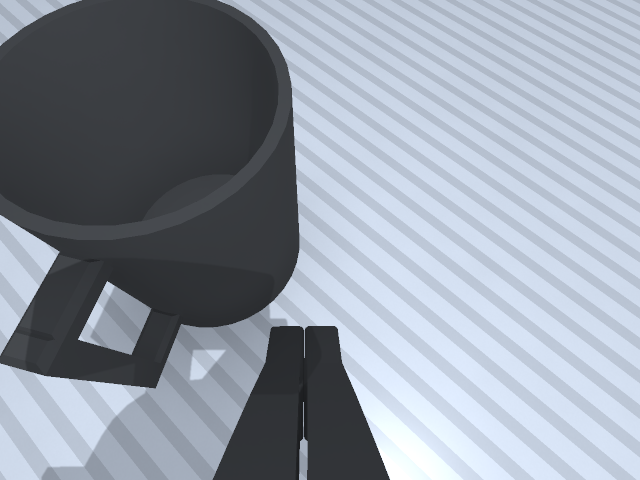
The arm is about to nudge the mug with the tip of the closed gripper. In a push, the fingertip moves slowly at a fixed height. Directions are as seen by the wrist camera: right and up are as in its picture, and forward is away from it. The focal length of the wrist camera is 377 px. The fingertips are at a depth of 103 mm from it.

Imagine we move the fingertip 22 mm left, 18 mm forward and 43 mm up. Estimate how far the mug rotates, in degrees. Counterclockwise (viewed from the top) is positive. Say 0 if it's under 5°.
13

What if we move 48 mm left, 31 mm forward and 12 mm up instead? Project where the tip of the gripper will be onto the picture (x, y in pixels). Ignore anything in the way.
[174, 293]

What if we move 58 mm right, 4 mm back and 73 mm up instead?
[524, 80]

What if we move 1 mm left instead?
[299, 351]

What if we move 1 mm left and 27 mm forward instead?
[305, 328]
